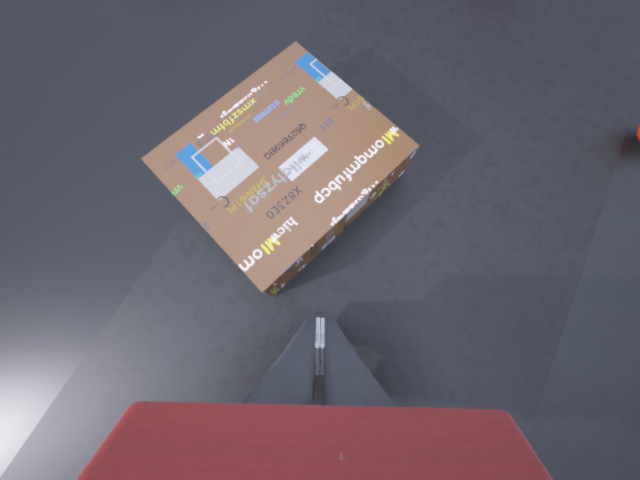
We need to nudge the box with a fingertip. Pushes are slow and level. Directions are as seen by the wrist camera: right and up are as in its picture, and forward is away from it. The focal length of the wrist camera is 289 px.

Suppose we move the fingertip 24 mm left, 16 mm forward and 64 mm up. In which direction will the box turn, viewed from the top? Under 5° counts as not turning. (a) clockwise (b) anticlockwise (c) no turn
a

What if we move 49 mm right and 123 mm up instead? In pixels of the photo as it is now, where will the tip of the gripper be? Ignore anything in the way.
[406, 114]

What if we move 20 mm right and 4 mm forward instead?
[355, 328]

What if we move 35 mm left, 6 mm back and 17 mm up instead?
[255, 303]

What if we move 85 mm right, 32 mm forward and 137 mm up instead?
[444, 114]
